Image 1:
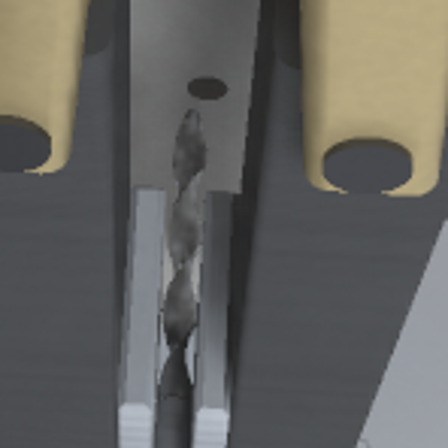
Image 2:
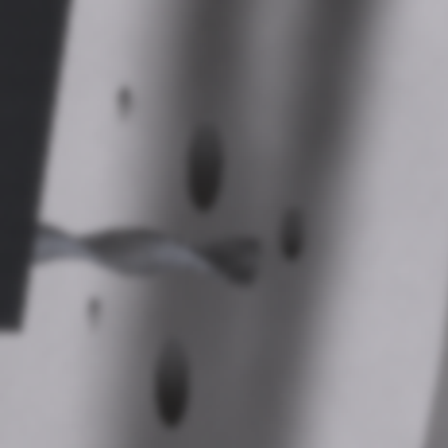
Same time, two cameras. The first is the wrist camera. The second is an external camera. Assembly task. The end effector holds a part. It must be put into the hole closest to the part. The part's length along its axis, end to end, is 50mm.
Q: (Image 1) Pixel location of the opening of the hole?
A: (207, 88)
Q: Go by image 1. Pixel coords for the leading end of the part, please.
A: (192, 119)
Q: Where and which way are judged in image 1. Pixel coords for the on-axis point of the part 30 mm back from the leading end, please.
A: (173, 431)
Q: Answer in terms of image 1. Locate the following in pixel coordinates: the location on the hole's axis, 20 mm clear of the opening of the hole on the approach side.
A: (197, 299)
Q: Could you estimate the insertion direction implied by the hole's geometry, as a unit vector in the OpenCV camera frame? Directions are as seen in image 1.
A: [0.04, -0.95, 0.31]
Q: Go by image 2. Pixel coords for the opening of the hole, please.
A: (292, 233)
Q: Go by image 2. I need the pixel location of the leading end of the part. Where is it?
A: (254, 262)
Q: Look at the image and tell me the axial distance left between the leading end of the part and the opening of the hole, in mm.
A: 2 mm
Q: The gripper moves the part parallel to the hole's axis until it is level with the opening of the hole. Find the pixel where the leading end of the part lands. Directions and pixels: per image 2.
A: (279, 262)
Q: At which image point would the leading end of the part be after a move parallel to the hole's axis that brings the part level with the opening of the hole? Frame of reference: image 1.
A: (193, 102)
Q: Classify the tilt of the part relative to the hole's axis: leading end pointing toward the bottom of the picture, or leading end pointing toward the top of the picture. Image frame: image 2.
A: Down
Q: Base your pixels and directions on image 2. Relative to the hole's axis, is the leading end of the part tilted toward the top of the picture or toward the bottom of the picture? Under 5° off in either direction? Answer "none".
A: none
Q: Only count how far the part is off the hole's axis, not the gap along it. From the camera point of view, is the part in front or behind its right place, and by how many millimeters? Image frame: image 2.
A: Behind, 2 mm
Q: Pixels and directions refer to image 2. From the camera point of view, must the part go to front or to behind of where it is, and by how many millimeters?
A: To front, 2 mm
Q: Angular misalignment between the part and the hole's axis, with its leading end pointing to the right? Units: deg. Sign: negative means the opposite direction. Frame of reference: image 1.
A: +0.5
